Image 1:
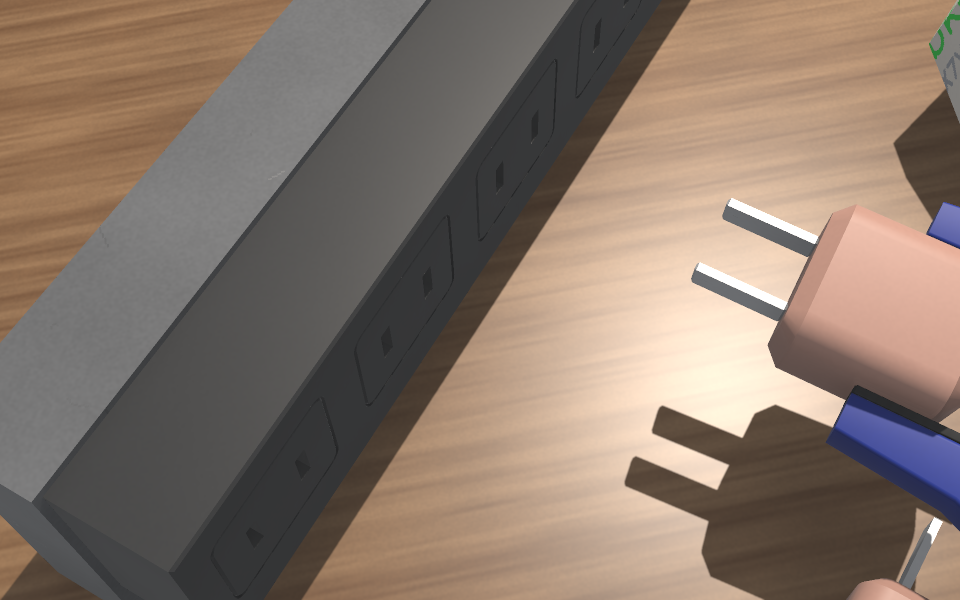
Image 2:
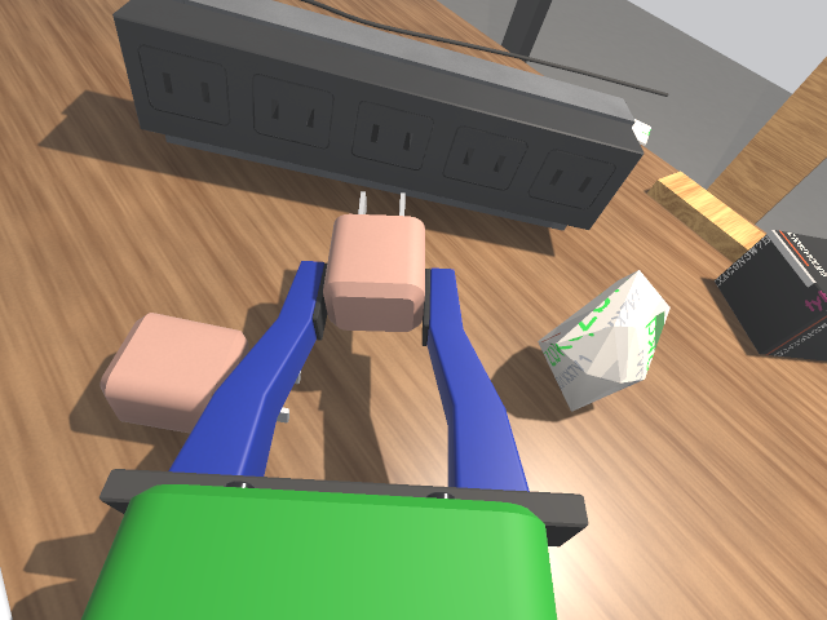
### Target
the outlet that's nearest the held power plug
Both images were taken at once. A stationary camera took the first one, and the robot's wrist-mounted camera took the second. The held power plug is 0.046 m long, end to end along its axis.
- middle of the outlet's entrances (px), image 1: [517, 151]
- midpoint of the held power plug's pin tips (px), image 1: [709, 239]
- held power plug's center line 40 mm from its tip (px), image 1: [936, 342]
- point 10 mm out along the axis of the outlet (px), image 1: [568, 174]
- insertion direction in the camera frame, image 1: [-0.87, -0.42, 0.26]
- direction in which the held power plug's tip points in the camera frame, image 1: [-0.89, -0.43, 0.18]
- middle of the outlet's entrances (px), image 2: [391, 137]
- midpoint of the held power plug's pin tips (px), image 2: [383, 199]
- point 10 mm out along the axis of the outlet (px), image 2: [389, 152]
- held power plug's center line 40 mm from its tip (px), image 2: [375, 297]
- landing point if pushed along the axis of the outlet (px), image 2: [391, 138]
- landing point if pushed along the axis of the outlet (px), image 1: [517, 153]
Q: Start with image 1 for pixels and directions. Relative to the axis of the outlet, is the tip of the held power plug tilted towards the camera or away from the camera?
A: towards
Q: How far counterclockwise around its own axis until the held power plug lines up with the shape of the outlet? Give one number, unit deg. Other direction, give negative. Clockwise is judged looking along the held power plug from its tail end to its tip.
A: -11
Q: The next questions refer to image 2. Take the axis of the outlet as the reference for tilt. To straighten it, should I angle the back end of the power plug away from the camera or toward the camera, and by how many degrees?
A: Toward the camera, 4 degrees
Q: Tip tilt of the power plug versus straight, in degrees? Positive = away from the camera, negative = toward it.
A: -4°
